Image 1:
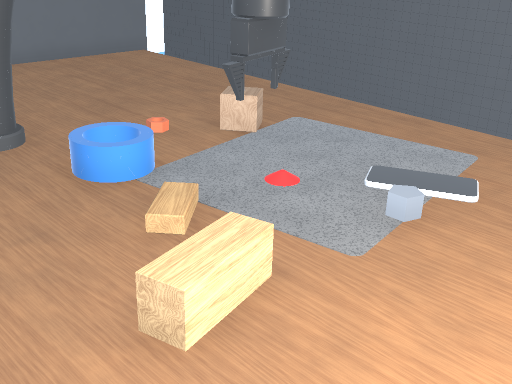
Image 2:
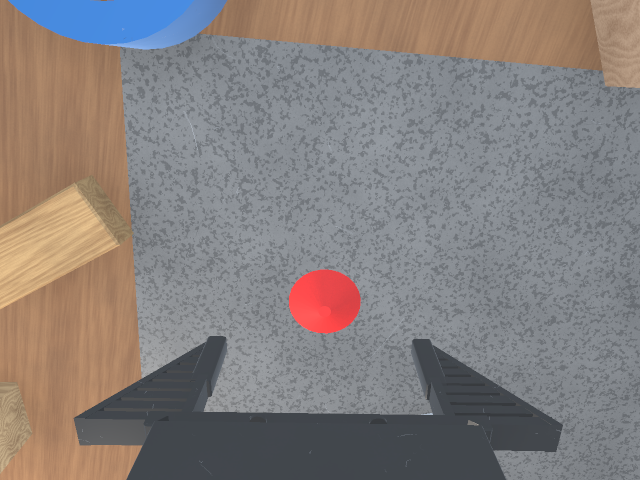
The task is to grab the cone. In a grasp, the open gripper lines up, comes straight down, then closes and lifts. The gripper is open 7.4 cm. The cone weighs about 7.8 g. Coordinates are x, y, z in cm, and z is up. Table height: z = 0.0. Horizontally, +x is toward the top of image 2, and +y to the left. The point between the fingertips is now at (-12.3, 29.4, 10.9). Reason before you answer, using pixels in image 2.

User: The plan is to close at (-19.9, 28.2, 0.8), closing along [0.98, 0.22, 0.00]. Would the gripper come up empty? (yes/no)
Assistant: Open fingertips: (325, 308) and (347, 399)
Their height above the table: 0.8 cm
Way in: a finger hits the cone at (327, 306).
Answer: yes
